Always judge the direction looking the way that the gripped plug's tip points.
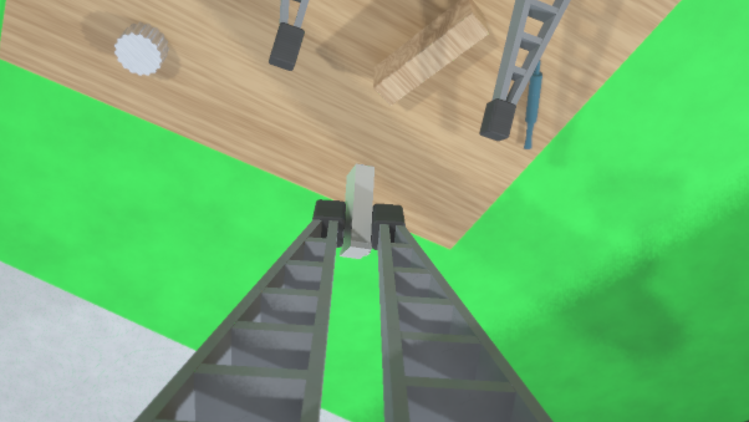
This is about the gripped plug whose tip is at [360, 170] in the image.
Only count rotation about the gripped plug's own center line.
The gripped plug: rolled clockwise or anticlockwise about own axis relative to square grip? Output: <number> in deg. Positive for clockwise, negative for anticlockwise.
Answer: 15
